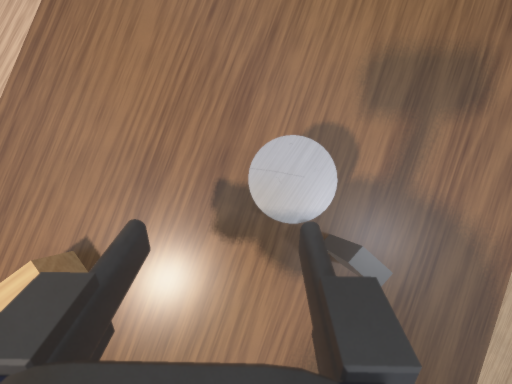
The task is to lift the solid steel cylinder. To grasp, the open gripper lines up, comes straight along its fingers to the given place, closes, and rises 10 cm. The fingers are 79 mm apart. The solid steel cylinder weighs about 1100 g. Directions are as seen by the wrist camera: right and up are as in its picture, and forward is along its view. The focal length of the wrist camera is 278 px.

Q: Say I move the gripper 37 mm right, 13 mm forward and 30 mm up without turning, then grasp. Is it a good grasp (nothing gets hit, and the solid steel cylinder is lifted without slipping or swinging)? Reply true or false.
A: true

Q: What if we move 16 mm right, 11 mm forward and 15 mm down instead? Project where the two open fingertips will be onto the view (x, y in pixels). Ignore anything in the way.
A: (184, 260) and (325, 262)

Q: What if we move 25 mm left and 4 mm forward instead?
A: (104, 237) and (251, 238)
